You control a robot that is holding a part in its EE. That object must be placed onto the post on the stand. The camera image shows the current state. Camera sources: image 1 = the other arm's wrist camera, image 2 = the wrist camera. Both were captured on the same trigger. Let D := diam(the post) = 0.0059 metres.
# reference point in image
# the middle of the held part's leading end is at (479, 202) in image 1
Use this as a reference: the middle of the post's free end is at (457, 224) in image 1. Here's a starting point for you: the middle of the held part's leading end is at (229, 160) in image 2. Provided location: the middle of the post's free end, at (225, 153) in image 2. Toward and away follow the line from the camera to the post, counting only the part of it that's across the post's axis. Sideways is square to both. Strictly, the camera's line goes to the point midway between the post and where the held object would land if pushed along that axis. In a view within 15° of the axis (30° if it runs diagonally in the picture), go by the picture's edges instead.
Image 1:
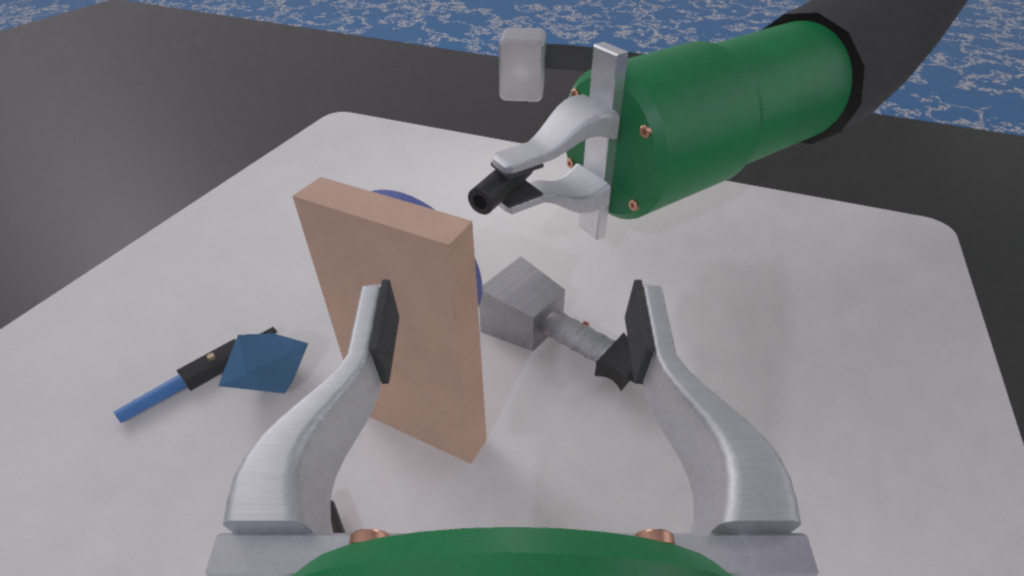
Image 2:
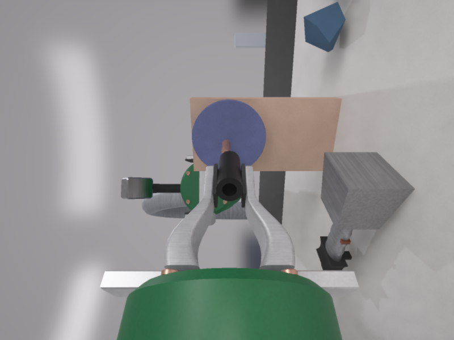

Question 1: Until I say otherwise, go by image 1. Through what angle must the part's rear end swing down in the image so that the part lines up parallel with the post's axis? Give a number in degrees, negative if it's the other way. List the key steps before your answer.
Leading end at (479, 202)
10 mm back along its center line: (493, 189)
If it were straight, that would be at (492, 189)
The difference has a component of 1.0 px down in the image
At about 2.57 px/mm, that's 1.0 / 2.57 = 0.4 mm
Its rear end leans asin(0.4 / 10) = 2° that way, so its leading end points up in the image
Answer: -2
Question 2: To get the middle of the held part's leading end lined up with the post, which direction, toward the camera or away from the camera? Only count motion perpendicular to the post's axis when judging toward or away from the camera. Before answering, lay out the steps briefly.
Image 1: leading end at (479, 202), post at (457, 224)
Image 2: leading end at (229, 160), post at (225, 153)
Let g be the gap along the axis, d the offset away from image 1's camera, and s the offset downward in image 1
s ≈ -0.1 mm
In image 1 it looks 11.8 mm out along the axis: 0.73 g - 0.68 d = 11.8
In image 2 it looks 2.3 mm across the axis (right is positive): 0.74 d + 0.67 s = 2.3
Solving: g = 19.1 mm, d = 3.2 mm
Answer: toward
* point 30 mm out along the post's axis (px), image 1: (497, 184)
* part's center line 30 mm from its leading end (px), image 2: (229, 186)
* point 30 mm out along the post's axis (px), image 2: (224, 171)
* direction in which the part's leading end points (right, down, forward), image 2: [0.00, -0.41, 0.91]
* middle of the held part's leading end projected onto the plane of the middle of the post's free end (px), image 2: (229, 150)
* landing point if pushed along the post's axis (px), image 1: (453, 228)
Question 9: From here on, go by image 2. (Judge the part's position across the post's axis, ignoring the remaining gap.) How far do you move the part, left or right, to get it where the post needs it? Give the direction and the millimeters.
2.4 mm left
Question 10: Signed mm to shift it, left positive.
2.4 mm
